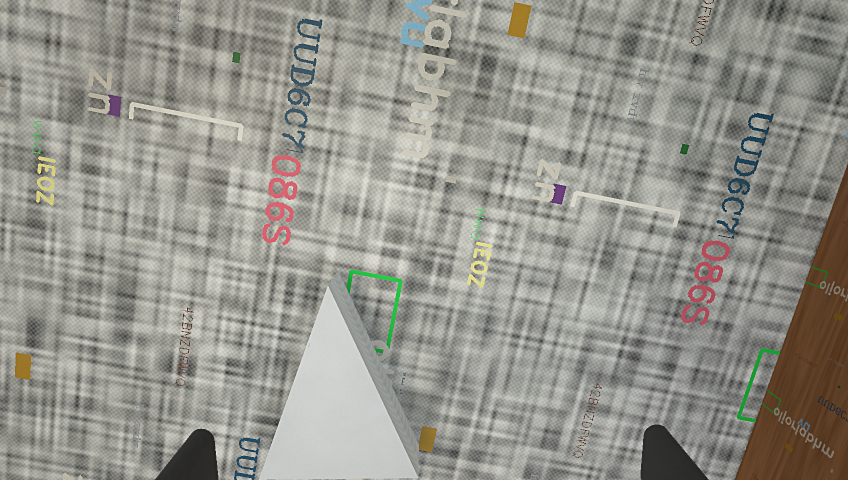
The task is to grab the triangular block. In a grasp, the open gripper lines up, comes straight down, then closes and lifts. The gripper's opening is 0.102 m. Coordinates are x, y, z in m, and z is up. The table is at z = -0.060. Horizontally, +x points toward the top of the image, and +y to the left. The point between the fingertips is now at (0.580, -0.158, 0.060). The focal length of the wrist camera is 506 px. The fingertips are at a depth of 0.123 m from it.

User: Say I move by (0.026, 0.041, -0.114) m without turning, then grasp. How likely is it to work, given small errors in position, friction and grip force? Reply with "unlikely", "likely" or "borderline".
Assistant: unlikely

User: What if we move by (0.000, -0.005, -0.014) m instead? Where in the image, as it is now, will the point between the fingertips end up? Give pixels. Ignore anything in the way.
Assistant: (446, 421)

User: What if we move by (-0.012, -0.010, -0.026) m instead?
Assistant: (461, 437)

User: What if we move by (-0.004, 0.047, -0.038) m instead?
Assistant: (279, 392)
